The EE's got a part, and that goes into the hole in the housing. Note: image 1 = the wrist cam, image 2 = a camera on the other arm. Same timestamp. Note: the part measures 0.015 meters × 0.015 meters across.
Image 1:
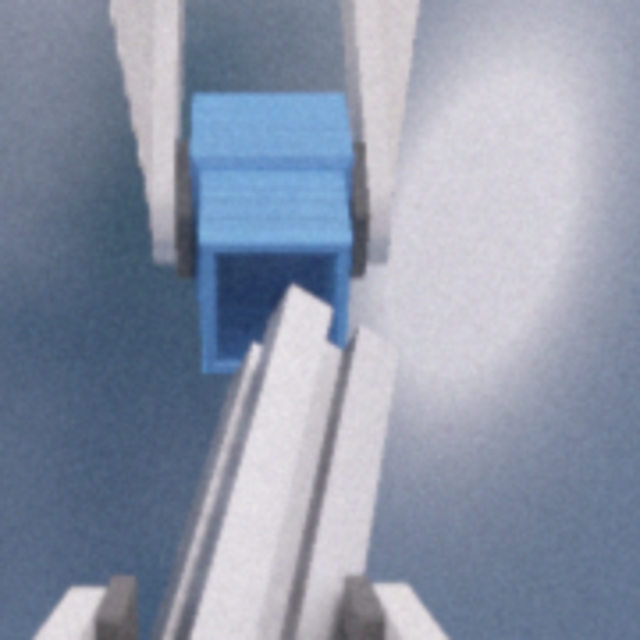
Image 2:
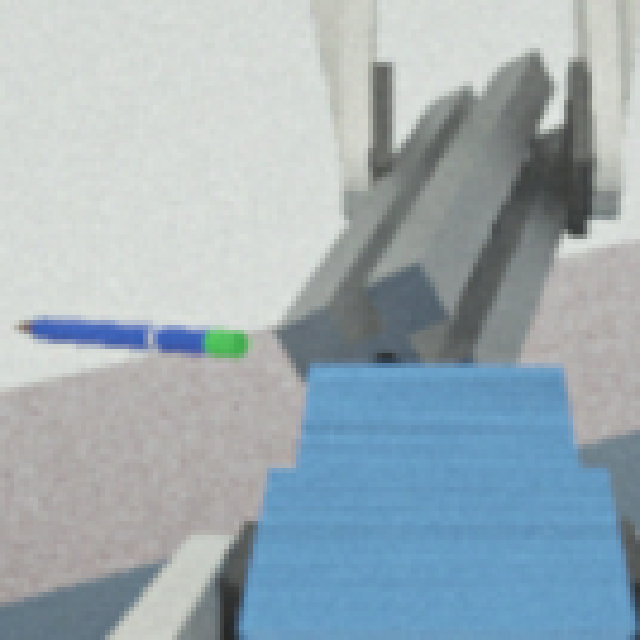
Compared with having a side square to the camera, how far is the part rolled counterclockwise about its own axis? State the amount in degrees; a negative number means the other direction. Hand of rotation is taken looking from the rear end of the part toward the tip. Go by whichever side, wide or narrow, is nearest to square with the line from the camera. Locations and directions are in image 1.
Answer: -18.6
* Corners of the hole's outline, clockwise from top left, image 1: [214, 256], [337, 256], [332, 363], [216, 363]
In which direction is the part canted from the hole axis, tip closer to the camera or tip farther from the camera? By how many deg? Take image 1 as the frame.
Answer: Farther, 1.0°
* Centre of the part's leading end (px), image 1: [314, 362]
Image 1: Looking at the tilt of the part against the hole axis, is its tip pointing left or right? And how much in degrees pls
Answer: Right, 9.9°
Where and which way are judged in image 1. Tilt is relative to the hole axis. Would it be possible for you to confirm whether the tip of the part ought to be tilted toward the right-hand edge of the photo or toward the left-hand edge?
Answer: It ought to be tilted toward the left-hand edge.
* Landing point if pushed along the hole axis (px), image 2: [381, 449]
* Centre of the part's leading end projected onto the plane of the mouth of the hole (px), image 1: [309, 294]
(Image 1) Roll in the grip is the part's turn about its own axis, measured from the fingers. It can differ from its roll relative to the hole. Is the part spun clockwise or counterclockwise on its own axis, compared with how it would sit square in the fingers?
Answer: Clockwise
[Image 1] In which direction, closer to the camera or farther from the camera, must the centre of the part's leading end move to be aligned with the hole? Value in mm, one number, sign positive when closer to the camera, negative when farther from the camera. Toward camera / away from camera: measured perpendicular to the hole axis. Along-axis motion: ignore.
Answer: -2.2
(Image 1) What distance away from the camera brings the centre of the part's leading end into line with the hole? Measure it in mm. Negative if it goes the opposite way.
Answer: 2.2
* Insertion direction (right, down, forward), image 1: [-0.03, -0.69, 0.72]
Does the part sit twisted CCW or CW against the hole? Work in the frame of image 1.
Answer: It sits twisted 28.5° CW.
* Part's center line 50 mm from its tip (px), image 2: [474, 200]
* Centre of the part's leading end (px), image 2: [386, 370]
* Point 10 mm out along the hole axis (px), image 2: [437, 427]
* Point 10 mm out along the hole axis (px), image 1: [277, 351]
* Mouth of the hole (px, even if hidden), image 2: [437, 477]
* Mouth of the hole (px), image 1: [275, 311]
